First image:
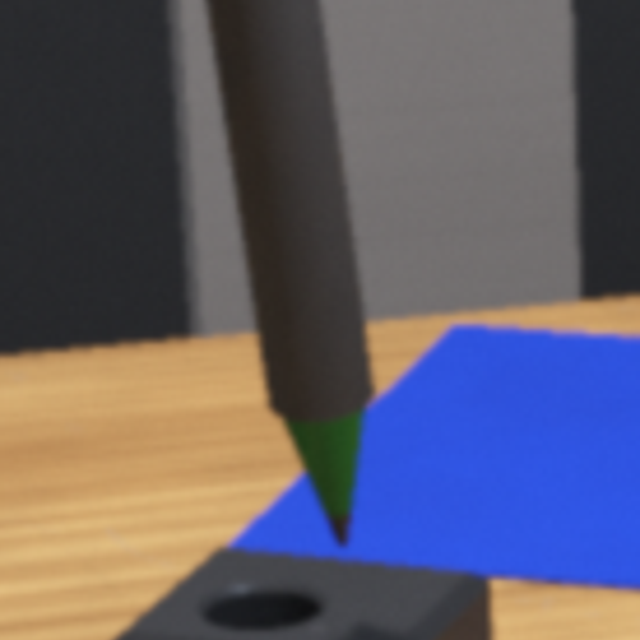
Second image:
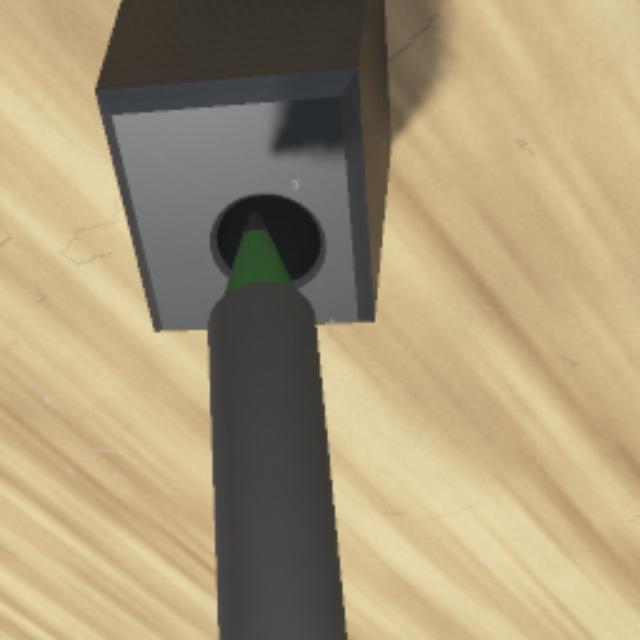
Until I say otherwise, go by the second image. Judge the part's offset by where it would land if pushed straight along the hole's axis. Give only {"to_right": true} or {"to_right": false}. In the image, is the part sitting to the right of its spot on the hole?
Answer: {"to_right": false}

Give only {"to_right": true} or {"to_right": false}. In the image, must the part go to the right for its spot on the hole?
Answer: {"to_right": true}

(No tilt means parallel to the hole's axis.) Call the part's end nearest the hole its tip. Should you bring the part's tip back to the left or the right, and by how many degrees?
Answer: The right, 9°

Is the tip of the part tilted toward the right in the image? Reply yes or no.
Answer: no

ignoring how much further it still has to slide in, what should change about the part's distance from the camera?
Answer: make it farther

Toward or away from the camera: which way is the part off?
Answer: Toward the camera

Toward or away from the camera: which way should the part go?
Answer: Away from the camera
